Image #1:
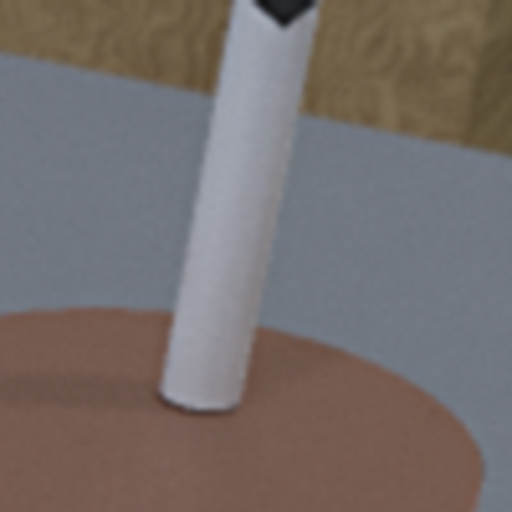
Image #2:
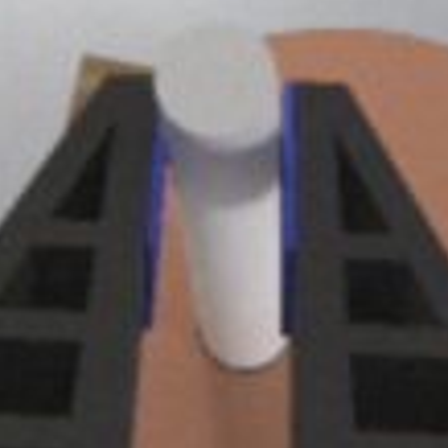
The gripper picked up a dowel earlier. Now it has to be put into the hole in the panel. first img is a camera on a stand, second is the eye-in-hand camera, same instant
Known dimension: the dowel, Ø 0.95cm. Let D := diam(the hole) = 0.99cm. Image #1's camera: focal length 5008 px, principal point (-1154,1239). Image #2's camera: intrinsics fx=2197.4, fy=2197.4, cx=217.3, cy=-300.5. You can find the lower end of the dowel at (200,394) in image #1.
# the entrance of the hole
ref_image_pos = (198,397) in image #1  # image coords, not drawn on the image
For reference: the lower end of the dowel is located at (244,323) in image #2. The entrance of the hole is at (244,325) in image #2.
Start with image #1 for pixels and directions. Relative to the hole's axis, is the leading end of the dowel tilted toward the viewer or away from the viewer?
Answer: toward
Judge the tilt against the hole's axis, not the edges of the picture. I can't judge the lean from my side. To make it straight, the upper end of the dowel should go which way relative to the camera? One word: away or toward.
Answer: toward
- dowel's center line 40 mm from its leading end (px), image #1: (262,76)
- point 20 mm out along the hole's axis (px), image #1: (225,244)
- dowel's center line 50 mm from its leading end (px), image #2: (226,168)
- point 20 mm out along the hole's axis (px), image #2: (248,275)
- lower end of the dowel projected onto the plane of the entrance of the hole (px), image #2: (244,324)
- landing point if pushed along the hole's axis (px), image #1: (199,398)
